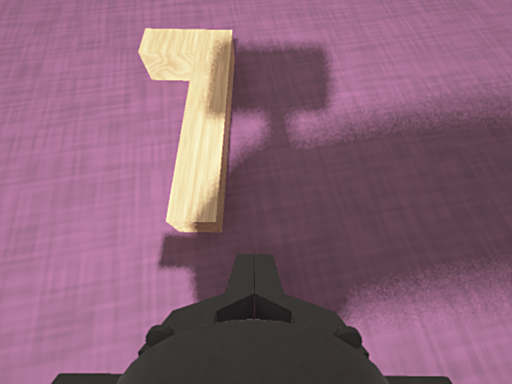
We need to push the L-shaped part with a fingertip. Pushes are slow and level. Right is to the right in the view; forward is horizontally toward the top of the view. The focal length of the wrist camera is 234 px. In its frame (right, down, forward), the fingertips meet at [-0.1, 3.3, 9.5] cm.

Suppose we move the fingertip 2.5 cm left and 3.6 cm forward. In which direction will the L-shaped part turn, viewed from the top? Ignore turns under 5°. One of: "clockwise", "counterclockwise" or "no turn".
clockwise
